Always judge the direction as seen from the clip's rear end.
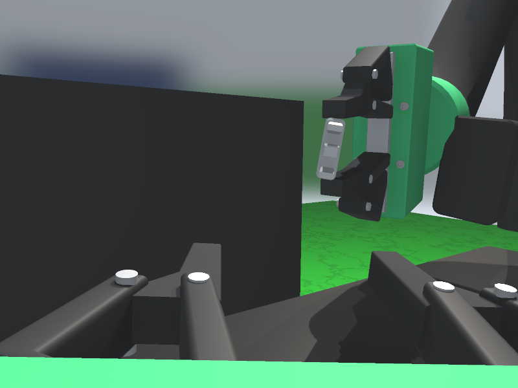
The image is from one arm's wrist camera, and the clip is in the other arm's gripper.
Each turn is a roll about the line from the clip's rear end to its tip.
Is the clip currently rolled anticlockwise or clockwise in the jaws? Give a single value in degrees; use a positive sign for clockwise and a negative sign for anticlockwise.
-9
